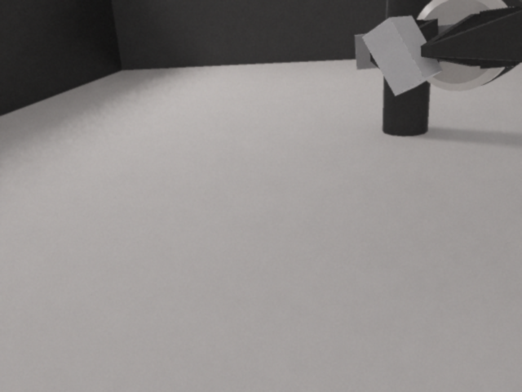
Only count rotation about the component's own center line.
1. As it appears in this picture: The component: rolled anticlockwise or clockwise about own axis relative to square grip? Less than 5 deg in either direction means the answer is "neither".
anticlockwise
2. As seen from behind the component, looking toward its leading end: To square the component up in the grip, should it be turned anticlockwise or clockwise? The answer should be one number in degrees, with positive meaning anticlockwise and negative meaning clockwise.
27
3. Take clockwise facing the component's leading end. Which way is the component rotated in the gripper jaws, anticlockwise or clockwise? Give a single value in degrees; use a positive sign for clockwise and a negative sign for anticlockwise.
-27
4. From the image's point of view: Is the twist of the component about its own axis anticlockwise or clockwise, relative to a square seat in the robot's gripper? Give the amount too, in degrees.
anticlockwise, 27 deg
